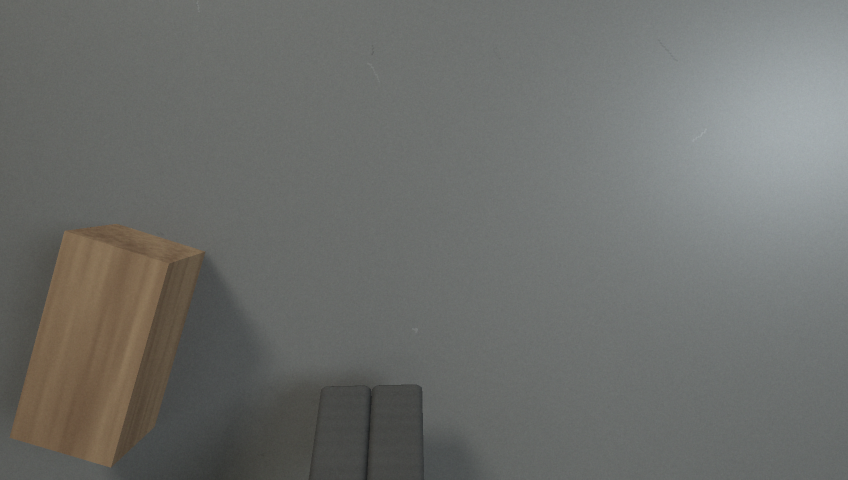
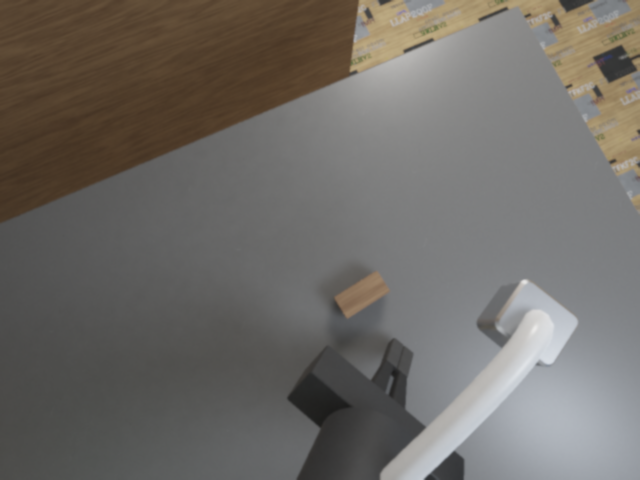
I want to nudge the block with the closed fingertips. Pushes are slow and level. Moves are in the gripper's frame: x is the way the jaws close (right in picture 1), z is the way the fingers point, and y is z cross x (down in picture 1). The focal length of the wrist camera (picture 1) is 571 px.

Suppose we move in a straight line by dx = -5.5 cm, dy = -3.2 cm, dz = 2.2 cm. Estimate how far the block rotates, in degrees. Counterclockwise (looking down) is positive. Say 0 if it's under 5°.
55

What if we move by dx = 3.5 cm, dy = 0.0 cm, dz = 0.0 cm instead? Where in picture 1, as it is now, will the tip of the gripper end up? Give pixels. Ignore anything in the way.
(536, 394)

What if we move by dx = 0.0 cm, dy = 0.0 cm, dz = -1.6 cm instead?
(368, 468)

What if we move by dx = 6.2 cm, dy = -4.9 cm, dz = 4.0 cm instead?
(654, 97)
